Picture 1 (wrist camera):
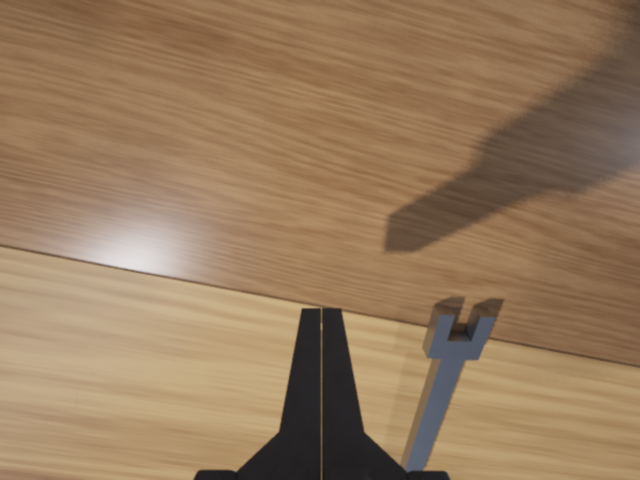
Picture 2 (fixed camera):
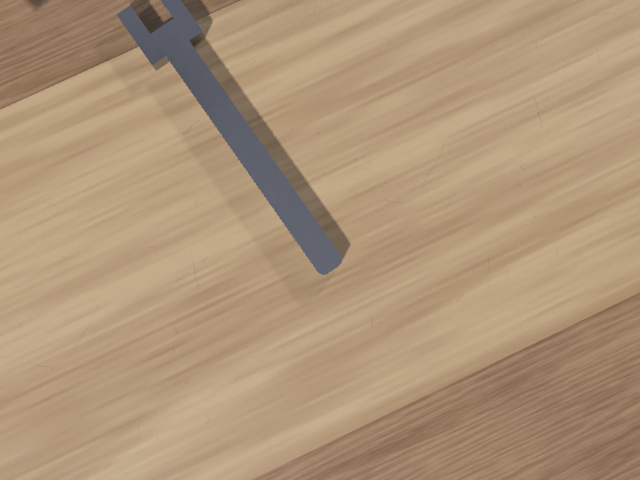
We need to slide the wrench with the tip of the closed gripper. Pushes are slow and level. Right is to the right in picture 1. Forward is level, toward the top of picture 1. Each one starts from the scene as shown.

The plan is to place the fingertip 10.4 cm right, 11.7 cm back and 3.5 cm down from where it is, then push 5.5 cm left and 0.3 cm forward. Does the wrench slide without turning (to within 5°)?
No

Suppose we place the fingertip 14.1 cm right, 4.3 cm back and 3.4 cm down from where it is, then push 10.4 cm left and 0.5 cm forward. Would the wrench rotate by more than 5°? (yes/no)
yes

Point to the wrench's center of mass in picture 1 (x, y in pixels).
[433, 402]

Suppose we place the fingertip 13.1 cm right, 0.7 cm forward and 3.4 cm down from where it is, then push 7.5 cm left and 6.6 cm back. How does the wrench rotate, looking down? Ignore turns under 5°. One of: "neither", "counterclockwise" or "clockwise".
counterclockwise

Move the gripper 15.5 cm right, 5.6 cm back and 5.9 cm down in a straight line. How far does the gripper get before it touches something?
About 9.1 cm

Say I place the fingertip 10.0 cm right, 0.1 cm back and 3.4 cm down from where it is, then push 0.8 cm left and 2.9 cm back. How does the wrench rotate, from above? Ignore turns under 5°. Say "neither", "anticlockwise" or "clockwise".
neither

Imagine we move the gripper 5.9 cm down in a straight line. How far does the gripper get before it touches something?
About 4.0 cm

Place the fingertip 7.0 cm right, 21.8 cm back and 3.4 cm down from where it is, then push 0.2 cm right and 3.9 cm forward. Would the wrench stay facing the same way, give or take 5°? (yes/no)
yes

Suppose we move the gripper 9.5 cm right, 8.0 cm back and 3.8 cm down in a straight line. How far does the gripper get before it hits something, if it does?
About 10.5 cm
